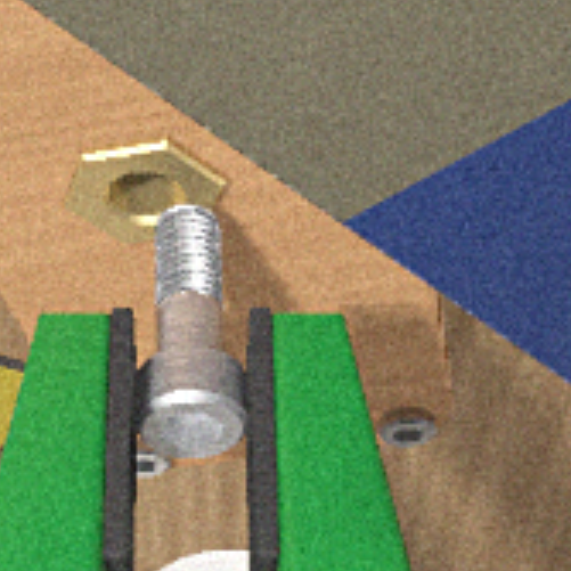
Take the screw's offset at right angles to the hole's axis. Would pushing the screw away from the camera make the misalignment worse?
Yes
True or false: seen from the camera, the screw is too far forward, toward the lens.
False
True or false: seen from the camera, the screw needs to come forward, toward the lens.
True
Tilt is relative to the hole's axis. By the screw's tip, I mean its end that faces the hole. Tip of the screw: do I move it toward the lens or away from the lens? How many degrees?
Toward the lens, 6°
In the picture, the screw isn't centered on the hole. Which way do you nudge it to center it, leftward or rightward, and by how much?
Leftward, 3.9 mm
